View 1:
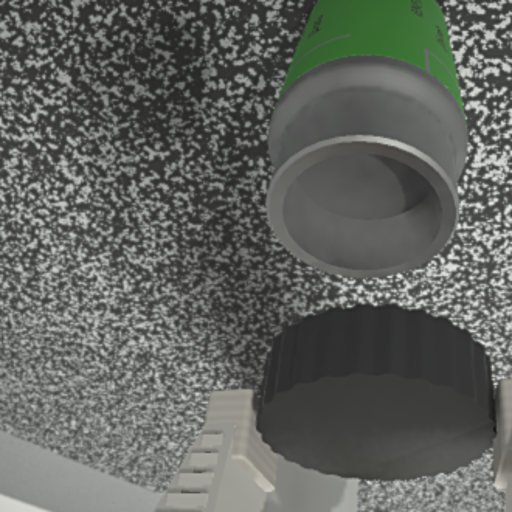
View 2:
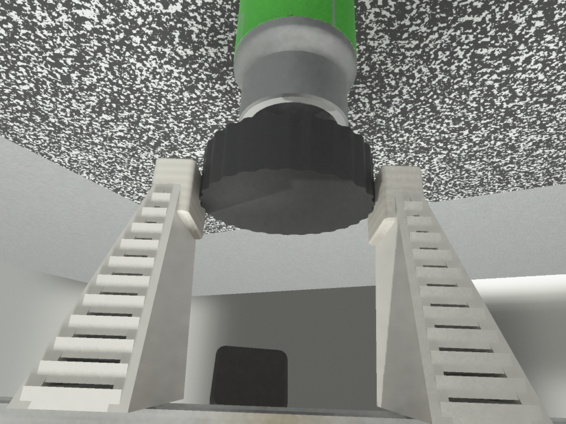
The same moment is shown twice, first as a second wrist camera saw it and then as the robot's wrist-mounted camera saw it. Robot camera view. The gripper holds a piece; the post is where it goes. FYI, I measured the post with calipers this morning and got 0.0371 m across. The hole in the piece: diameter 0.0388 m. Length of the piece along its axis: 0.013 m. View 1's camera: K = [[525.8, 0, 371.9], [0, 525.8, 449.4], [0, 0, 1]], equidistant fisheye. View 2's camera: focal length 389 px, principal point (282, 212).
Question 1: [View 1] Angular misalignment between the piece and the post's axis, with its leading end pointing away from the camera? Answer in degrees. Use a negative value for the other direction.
1
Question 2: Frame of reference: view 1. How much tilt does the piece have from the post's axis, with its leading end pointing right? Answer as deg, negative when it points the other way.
0
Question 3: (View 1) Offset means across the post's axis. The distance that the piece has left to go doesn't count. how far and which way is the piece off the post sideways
4.7 mm right
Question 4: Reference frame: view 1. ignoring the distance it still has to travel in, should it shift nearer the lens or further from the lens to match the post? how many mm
nearer the lens, 19.7 mm
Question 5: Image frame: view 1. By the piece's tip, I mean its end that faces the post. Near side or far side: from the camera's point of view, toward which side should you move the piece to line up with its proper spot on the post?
Near side
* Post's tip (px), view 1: (361, 217)
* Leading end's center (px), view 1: (378, 376)
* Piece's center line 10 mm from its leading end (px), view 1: (376, 421)
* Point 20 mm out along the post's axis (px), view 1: (356, 296)
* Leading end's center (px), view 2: (288, 162)
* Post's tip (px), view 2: (293, 130)
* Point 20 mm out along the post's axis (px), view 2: (291, 183)
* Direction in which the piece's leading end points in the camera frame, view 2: [0.03, -0.93, 0.36]
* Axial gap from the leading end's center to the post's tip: 23.6 mm
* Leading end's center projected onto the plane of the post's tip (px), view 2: (290, 91)
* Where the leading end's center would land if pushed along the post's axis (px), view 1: (381, 285)
